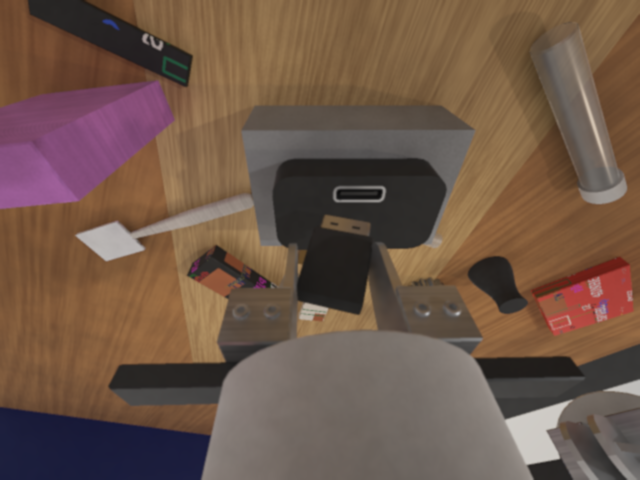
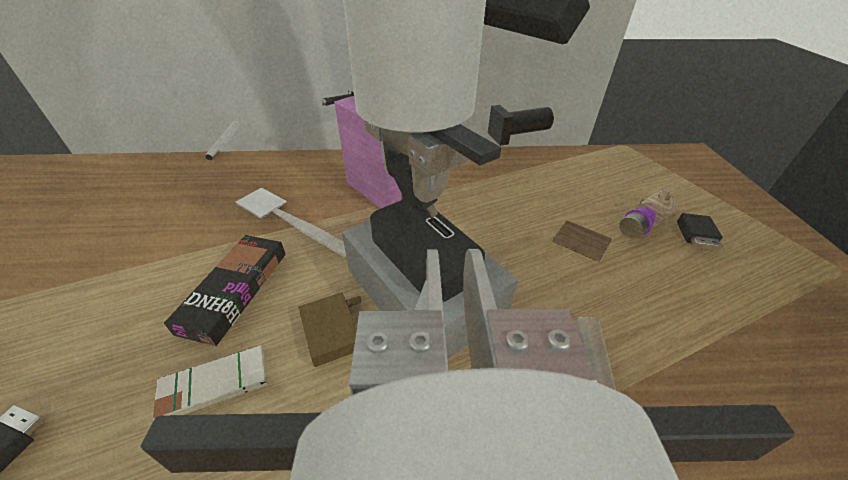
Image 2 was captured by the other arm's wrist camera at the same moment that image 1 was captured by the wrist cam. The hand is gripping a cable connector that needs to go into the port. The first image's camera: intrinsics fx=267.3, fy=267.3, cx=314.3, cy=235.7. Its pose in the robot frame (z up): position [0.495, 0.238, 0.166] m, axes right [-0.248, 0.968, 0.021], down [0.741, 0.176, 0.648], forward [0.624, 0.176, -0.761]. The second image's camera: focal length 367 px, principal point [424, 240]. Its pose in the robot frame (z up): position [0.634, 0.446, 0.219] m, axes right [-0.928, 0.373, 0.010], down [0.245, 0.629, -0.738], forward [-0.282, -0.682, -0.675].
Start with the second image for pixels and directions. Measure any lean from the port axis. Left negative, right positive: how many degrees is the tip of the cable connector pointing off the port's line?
22°
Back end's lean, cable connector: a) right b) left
b
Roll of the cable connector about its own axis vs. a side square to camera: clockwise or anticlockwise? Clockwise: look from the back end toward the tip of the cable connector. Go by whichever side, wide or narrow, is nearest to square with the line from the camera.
anticlockwise
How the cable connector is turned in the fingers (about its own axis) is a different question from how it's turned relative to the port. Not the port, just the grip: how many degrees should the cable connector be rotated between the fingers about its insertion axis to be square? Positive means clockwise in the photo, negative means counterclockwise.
2°
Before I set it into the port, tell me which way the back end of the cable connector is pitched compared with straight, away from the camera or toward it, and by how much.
Away from the camera by 2°
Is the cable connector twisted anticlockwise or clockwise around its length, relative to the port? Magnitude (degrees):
0°
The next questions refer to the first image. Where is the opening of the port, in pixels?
[359, 194]
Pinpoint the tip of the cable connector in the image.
[346, 222]
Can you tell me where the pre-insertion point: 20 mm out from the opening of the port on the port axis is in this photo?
[366, 220]
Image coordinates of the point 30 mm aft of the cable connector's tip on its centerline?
[332, 283]
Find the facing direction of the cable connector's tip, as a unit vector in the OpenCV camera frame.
[0.24, -0.81, 0.54]
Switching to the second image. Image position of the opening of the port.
[439, 227]
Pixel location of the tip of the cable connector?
[425, 211]
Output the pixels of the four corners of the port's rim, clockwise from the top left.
[426, 220], [433, 217], [453, 233], [446, 237]
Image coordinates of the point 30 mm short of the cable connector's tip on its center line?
[408, 172]
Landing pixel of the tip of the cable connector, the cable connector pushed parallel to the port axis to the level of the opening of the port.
[425, 225]
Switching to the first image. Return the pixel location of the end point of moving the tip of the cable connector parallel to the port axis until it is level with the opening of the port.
[343, 206]
